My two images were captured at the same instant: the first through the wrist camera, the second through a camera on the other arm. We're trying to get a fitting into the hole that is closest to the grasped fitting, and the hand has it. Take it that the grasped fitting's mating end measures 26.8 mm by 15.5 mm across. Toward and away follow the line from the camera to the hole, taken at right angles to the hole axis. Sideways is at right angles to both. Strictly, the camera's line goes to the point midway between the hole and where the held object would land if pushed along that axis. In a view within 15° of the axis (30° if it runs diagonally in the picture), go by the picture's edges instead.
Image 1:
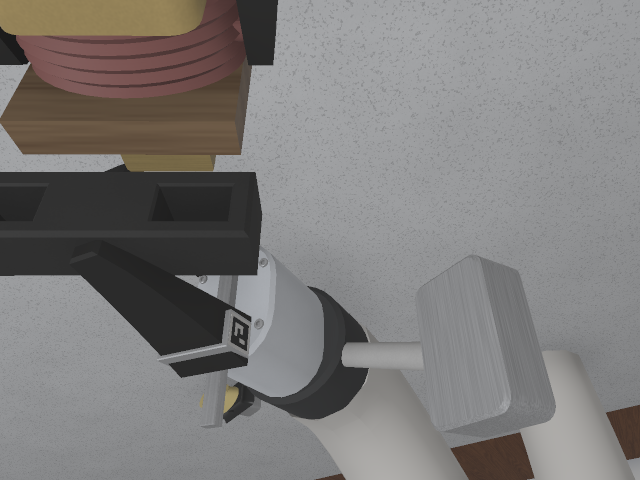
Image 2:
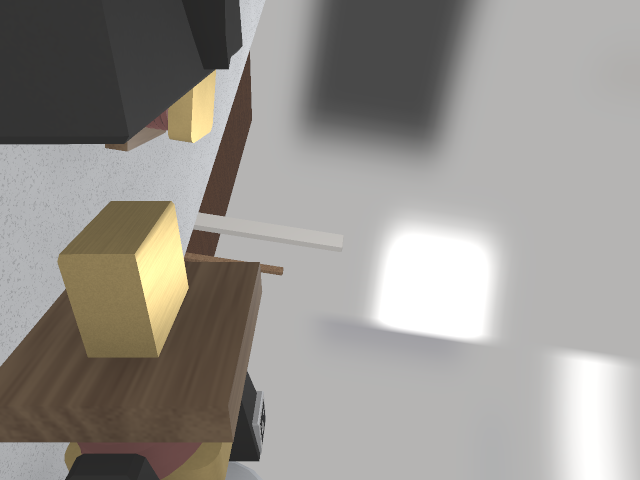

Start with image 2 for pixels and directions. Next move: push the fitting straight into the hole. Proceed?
Yes. It's lined up and straight, so push it straight in.

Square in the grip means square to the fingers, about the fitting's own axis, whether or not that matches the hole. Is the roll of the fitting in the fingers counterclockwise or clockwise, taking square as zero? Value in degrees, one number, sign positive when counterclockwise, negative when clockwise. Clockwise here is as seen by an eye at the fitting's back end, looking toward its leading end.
0
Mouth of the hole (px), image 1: (192, 201)
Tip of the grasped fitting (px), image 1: (175, 154)
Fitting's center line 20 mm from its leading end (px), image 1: (158, 105)
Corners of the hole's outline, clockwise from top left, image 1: (159, 184), (232, 184), (227, 219), (150, 219)
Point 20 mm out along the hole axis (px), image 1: (179, 163)
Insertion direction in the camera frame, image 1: [-0.01, 0.56, 0.83]
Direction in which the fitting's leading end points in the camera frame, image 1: [-0.01, 0.56, 0.83]
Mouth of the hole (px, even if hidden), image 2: (95, 113)
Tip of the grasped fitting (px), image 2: (121, 224)
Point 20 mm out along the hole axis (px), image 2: (117, 207)
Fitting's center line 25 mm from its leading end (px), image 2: (142, 315)
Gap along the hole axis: 24 mm
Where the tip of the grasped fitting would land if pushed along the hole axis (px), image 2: (95, 113)
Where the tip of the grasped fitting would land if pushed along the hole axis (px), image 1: (192, 201)

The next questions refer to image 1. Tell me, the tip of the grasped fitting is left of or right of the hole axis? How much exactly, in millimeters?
0 mm
